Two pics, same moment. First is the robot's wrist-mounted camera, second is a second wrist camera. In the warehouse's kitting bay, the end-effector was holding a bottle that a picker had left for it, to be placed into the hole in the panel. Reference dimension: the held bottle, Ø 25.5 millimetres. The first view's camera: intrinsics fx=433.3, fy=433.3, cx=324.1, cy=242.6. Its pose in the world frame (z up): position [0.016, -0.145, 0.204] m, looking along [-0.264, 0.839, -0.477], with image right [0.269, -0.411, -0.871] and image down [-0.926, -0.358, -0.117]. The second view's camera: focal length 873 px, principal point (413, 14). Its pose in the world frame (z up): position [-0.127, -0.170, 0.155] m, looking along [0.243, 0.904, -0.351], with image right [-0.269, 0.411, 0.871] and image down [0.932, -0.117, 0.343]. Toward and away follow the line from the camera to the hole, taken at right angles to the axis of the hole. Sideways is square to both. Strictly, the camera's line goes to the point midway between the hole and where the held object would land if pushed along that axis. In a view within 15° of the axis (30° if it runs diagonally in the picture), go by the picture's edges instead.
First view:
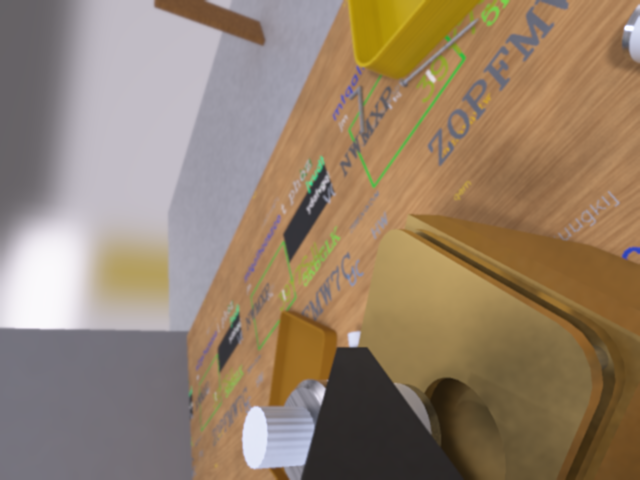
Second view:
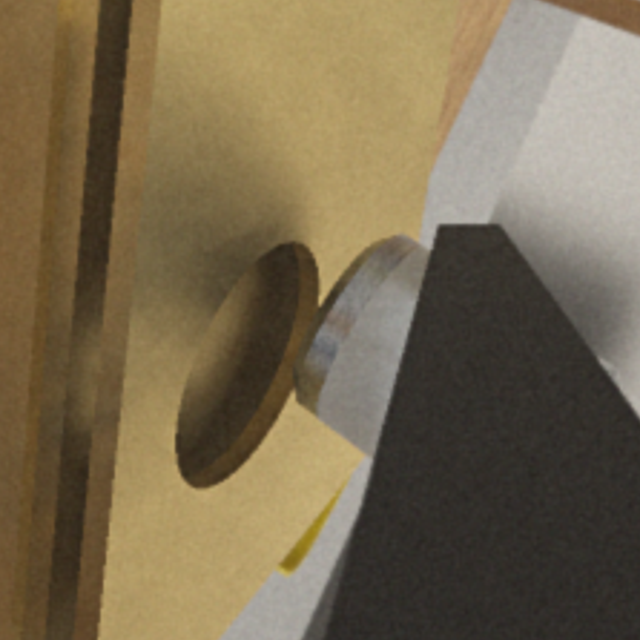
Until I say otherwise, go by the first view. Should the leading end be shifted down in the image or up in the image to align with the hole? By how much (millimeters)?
Down, 4.5 mm
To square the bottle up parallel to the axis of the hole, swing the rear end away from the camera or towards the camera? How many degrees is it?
Away, 11°
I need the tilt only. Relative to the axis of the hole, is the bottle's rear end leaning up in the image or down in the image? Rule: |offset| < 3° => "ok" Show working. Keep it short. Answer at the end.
Leading end at (410, 431)
30 mm back along its center line: (321, 434)
If it were straight, that would be at (313, 454)
The difference has a component of 17.1 px up in the image
At about 4.43 px/mm, that's 17.1 / 4.43 = 3.9 mm
Its rear end leans asin(3.9 / 30) = 7° that way, so its leading end points down in the image
=> Up
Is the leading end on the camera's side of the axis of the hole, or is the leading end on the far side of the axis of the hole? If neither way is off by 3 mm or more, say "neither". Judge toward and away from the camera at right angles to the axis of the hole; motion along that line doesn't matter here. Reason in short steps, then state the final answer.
The first view: leading end at (410, 431), hole at (457, 438)
The second view: leading end at (343, 309), hole at (255, 360)
Let g be the gap along the axis, d the offset away from the first view's camera, and s the offset downward in the first view
s ≈ -4.5 mm
In the first view it looks 11.6 mm out along the axis: 0.78 g + 0.62 d + 0.01 s = 11.6
In the second view it looks -10.3 mm across the axis (down is positive): -1.0 d - 0.03 s = -10.3
Solving: g = 6.6 mm, d = 10.4 mm
=> Far side
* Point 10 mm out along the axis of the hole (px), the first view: (427, 446)
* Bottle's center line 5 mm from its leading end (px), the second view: (373, 330)
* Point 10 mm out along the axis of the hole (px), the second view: (322, 390)
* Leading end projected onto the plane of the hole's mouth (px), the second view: (302, 292)
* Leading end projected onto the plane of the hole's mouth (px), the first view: (429, 427)
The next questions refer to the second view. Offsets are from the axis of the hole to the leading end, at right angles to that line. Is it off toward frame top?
Yes
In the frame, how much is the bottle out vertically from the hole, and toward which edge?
10.1 mm, toward the top edge
